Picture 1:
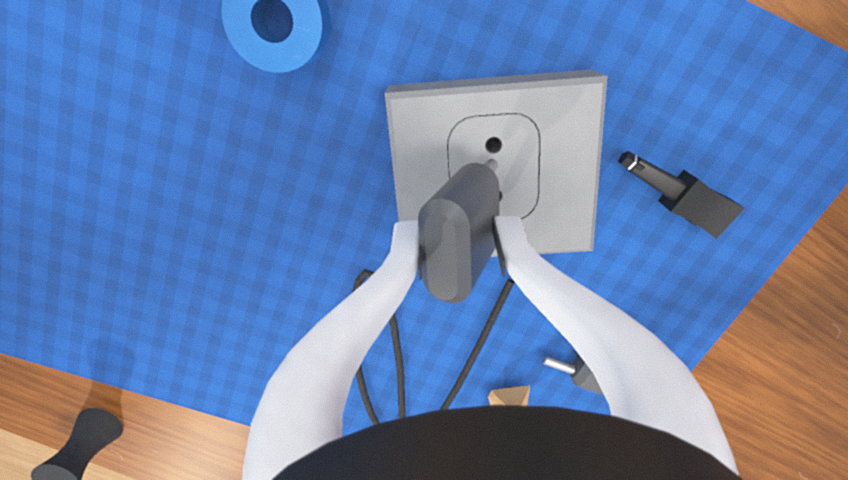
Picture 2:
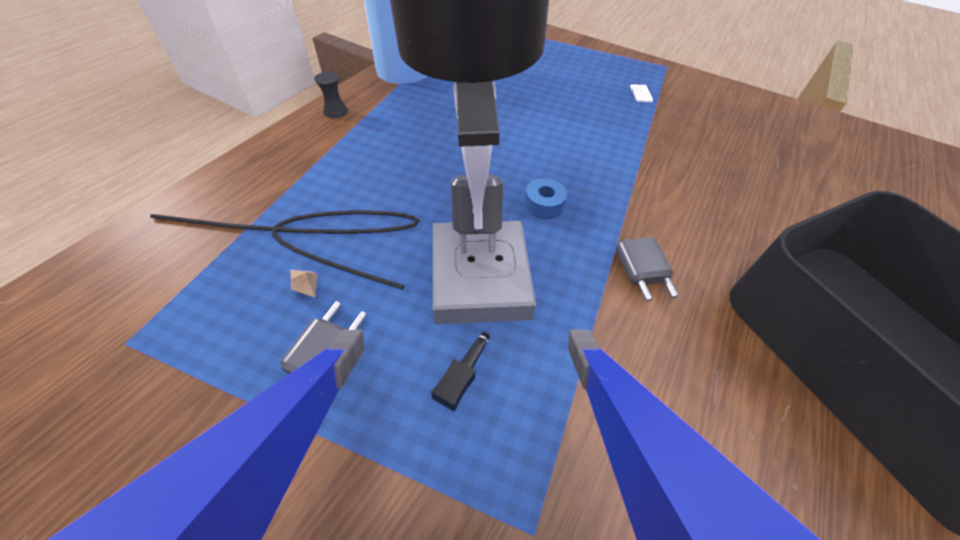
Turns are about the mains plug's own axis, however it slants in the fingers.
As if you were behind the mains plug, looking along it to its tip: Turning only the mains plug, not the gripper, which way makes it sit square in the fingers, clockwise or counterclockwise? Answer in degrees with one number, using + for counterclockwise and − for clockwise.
0
